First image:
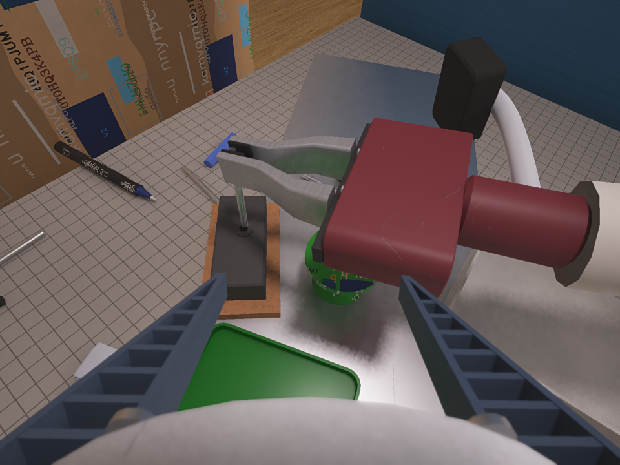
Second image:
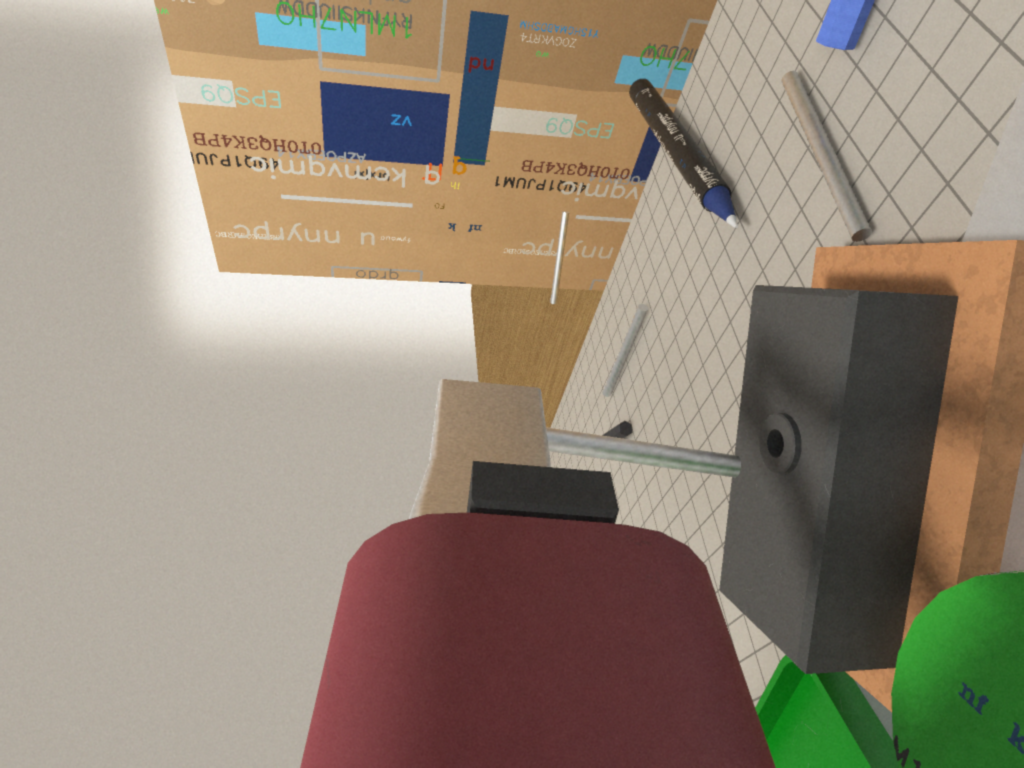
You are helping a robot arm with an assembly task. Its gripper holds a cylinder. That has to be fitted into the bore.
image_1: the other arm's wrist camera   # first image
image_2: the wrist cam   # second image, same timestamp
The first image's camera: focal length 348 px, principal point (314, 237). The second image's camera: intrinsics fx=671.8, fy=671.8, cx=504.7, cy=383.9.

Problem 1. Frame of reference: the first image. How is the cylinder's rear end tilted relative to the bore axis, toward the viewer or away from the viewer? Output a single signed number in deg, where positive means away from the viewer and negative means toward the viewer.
8
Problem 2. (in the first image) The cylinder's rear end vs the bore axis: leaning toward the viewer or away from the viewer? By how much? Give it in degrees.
Away, 8°
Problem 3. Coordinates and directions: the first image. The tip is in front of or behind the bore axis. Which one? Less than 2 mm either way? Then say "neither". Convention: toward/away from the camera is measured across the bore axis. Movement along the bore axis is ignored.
In front
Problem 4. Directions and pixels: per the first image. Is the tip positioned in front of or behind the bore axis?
In front
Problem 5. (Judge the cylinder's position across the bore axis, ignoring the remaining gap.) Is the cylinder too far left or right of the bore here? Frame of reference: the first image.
right
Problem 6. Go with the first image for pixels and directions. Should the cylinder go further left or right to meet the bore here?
left
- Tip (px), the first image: (244, 224)
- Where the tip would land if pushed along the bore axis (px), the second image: (778, 466)
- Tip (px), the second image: (735, 466)
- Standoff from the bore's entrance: 12 mm
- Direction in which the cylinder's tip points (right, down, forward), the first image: [-0.03, 0.66, 0.75]
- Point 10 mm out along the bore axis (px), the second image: (739, 443)
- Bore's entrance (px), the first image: (243, 228)
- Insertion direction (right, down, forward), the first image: [-0.07, 0.56, 0.82]
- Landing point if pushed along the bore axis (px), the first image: (246, 233)
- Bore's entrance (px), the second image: (775, 443)
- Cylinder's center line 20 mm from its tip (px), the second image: (661, 455)
